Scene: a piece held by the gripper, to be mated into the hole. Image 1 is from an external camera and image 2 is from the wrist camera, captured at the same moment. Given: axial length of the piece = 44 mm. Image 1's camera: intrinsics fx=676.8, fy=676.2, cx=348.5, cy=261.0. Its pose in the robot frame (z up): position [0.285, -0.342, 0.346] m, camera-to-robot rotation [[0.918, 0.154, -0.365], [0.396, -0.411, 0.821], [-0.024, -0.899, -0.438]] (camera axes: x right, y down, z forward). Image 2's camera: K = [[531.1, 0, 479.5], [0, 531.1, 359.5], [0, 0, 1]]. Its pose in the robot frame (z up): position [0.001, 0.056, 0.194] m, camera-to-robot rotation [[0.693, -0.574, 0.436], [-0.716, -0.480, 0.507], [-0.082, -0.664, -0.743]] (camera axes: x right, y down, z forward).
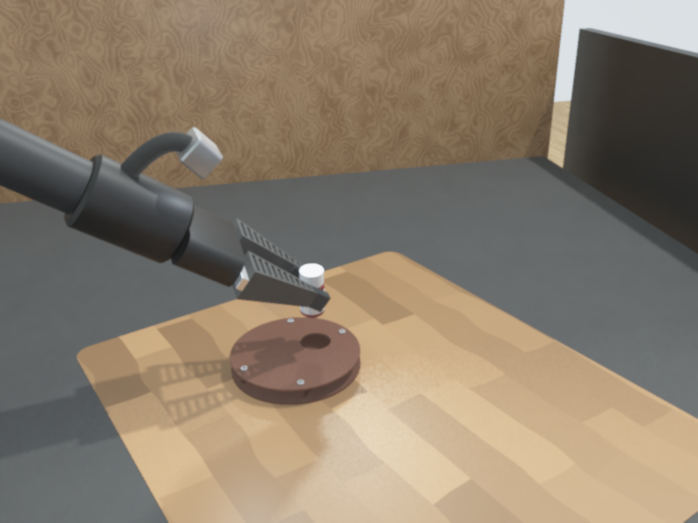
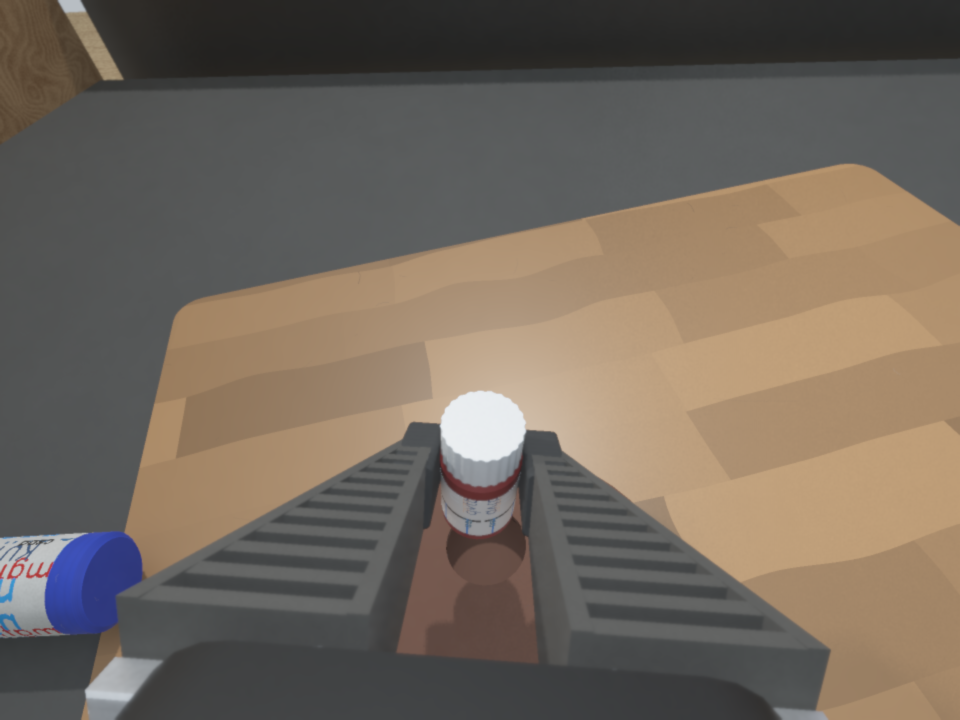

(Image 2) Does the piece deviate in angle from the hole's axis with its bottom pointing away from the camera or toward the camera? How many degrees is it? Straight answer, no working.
Away, 1°
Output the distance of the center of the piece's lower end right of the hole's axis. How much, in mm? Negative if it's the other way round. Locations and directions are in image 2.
-0.5
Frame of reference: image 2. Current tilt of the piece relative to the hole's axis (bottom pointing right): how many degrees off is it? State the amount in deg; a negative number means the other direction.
-7
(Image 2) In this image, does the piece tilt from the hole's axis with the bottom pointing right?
No
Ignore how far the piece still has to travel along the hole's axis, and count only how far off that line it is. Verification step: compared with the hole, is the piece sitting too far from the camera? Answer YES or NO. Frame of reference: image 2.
NO
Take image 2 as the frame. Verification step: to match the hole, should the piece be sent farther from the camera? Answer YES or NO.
YES
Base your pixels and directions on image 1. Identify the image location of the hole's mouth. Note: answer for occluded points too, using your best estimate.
(315, 341)
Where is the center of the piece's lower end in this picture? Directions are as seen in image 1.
(312, 312)
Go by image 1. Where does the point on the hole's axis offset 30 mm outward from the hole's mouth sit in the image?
(313, 312)
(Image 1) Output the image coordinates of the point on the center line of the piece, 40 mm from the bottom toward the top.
(311, 274)
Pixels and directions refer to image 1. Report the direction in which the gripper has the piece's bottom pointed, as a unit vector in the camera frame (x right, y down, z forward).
[-0.01, 0.85, 0.53]
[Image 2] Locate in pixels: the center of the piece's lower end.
(477, 507)
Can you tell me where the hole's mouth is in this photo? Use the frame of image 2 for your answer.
(485, 544)
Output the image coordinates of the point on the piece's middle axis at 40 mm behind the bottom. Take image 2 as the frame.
(482, 433)
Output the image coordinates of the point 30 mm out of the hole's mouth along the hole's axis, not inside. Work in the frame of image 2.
(478, 504)
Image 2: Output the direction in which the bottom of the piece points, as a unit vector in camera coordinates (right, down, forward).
[-0.03, 0.66, 0.75]
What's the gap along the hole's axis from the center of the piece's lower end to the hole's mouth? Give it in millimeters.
30.5 mm
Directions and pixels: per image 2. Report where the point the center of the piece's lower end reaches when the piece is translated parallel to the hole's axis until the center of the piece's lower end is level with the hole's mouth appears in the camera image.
(485, 547)
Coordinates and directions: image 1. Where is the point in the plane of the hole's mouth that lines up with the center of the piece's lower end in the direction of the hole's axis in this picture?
(313, 341)
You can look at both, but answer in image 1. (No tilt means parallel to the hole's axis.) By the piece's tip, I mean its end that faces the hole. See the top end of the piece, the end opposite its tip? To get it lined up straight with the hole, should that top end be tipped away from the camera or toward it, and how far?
Away from the camera, 6 degrees.
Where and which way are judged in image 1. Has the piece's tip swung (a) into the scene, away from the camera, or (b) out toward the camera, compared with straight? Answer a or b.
a
